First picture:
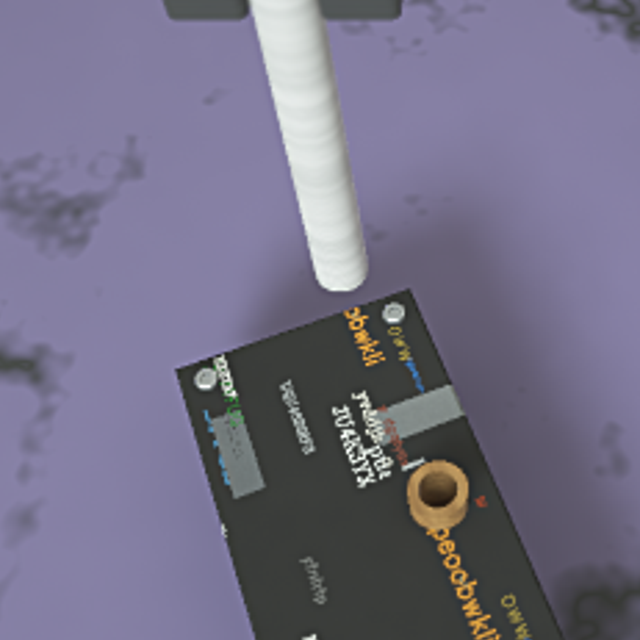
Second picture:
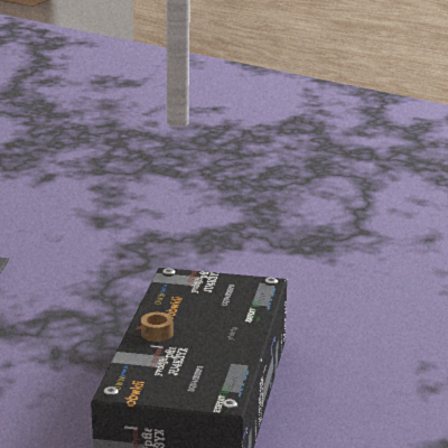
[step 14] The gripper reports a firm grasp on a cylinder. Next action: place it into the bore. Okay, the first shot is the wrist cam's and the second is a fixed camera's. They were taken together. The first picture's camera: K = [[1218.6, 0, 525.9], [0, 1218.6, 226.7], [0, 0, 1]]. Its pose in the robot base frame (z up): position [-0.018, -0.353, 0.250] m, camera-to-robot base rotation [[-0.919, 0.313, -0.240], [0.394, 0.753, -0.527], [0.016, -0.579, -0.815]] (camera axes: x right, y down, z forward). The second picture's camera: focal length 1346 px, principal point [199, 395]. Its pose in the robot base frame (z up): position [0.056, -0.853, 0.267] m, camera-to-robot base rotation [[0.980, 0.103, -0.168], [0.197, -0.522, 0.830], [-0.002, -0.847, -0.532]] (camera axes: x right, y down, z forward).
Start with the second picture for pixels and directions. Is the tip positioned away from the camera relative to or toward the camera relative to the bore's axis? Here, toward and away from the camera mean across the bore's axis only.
Toward
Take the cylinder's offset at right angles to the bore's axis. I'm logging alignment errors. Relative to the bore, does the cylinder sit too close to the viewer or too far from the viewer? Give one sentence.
It sits too close to the viewer.
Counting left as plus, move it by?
8 mm
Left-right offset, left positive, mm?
-8 mm
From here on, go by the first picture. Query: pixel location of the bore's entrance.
[437, 489]
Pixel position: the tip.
[342, 269]
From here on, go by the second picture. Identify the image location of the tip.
[177, 123]
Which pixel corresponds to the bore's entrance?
[156, 319]
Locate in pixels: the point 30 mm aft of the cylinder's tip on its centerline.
[178, 30]
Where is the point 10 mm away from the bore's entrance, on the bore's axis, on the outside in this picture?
[156, 294]
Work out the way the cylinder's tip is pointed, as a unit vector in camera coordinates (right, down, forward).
[-0.01, 0.86, 0.51]
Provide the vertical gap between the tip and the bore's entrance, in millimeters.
76 mm
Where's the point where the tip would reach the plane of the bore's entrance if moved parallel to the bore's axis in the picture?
[179, 326]
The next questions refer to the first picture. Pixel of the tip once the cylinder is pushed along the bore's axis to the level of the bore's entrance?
[385, 490]
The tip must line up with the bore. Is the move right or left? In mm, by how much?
Right, 10 mm
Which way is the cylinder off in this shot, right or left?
It's off to the left.
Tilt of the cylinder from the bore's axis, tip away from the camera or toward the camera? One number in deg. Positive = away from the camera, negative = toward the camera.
2
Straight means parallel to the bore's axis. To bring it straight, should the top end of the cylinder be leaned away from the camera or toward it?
Lean it 2 degrees away from the camera.
